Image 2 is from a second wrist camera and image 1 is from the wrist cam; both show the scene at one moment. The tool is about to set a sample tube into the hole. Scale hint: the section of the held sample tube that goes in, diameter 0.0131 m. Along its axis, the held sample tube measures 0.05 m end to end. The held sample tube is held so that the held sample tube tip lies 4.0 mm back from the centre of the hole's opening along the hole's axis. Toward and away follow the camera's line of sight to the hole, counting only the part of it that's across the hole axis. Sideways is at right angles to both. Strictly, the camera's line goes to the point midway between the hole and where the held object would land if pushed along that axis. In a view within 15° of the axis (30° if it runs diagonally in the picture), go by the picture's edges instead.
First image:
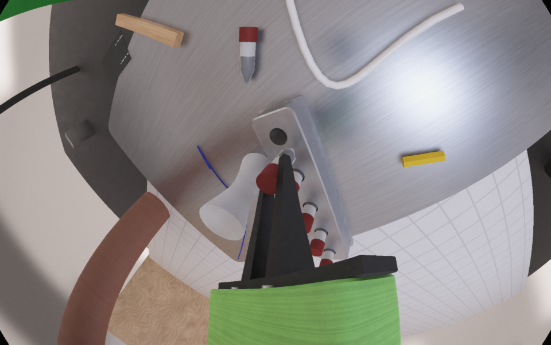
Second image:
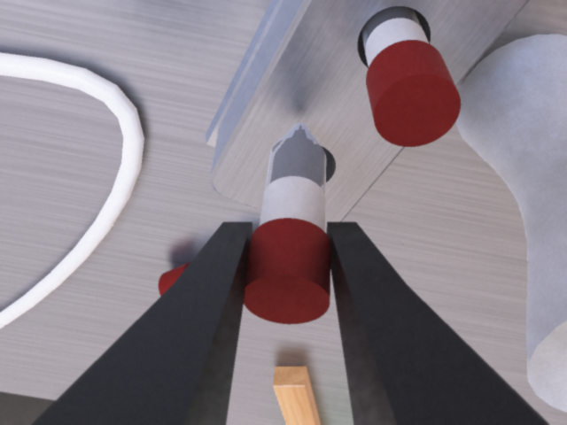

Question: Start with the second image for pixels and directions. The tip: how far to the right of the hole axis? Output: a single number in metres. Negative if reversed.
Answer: -0.001
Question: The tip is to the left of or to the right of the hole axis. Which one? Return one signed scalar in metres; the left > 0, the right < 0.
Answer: 0.001
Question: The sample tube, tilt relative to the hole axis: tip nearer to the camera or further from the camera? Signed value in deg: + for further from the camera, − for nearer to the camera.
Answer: -2
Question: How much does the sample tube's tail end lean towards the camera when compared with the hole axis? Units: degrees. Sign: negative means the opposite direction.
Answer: -2
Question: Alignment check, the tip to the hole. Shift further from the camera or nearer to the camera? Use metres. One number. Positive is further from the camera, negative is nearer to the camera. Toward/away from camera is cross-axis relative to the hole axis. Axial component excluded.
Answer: 0.016
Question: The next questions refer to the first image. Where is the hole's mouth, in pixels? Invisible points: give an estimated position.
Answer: (278, 136)
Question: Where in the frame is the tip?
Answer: (291, 150)
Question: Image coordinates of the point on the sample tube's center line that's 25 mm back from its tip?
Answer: (281, 164)
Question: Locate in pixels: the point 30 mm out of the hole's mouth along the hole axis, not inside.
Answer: (263, 154)
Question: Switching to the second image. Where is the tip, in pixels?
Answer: (300, 127)
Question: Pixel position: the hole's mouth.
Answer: (306, 167)
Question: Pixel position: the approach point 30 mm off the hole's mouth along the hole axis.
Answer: (309, 249)
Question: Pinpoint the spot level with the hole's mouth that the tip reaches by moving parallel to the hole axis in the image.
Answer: (300, 118)
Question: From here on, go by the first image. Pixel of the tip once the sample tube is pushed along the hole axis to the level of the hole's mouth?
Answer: (293, 147)
